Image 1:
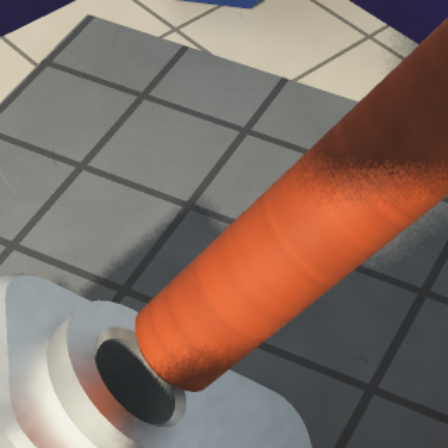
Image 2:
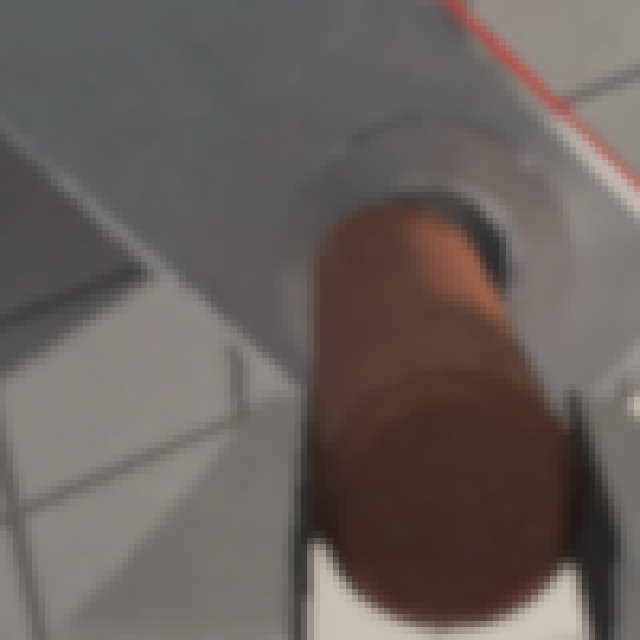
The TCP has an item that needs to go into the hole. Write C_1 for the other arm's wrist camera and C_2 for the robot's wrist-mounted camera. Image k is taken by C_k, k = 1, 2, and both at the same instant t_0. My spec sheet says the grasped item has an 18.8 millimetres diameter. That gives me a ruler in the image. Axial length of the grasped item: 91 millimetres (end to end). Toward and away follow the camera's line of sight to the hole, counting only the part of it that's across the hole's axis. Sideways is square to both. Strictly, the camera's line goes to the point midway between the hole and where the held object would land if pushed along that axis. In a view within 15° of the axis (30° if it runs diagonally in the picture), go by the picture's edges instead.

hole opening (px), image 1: (142, 376)
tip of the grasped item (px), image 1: (168, 354)
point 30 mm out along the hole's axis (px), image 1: (252, 281)
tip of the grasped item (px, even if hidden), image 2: (393, 283)
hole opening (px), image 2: (427, 273)
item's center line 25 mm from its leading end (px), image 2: (404, 326)
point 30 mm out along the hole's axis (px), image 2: (437, 323)
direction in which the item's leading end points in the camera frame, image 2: [-0.03, -0.25, 0.97]
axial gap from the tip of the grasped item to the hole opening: 5.3 mm
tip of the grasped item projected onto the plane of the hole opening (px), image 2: (392, 275)
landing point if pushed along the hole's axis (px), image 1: (151, 369)
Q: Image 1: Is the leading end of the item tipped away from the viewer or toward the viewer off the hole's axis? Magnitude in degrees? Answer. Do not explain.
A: away, 1.7°
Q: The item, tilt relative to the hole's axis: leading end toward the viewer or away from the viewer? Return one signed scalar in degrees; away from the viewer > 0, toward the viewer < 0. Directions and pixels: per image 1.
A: 1.7
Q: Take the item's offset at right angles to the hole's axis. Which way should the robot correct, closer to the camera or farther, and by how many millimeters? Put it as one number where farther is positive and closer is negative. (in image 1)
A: -4.0 mm
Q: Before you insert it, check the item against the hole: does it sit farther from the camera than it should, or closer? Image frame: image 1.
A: Farther
